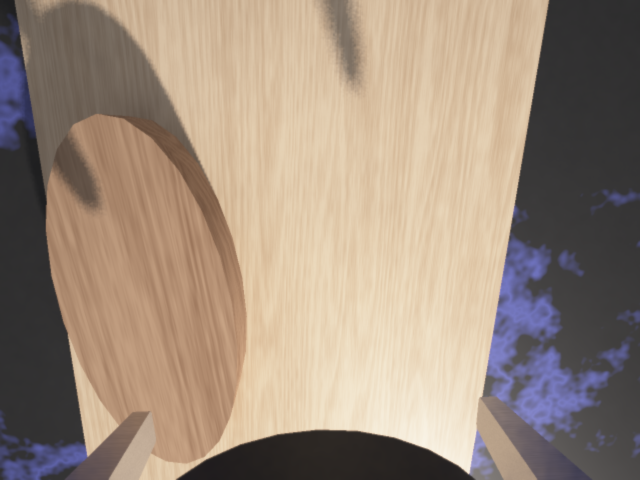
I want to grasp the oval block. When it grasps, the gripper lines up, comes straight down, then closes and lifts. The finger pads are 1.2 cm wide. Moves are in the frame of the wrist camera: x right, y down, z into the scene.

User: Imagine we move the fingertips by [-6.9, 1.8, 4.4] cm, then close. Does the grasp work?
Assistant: No.
